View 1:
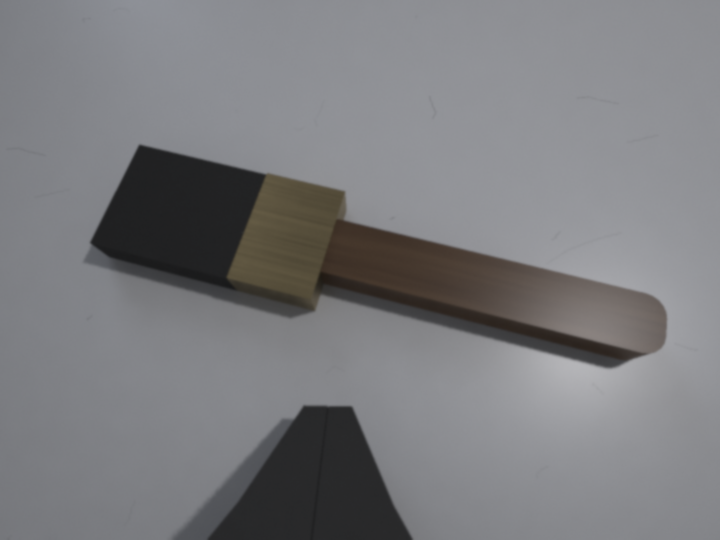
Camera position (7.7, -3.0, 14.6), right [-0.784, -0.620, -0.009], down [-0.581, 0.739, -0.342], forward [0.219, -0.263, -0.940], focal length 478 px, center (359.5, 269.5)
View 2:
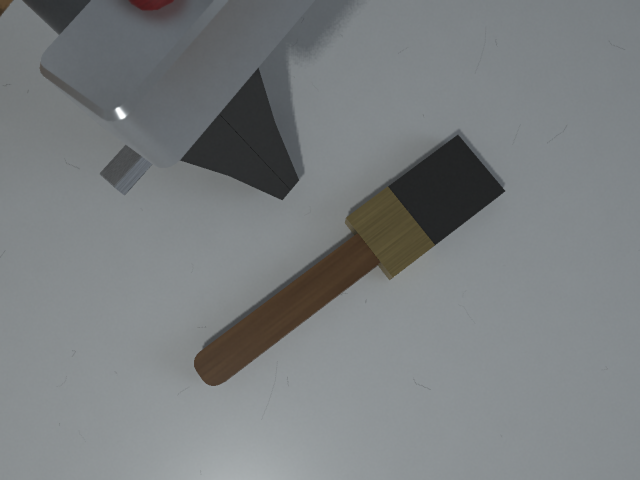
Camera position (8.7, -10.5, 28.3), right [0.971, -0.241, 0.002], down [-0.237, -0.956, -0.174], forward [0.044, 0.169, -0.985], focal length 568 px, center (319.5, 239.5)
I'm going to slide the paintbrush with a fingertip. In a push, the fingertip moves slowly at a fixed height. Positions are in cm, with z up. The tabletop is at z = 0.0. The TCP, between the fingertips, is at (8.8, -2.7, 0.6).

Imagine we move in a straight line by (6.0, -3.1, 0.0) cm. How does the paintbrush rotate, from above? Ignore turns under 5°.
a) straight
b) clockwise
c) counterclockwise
b

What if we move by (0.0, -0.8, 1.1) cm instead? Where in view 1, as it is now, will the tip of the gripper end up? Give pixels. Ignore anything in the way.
(344, 402)
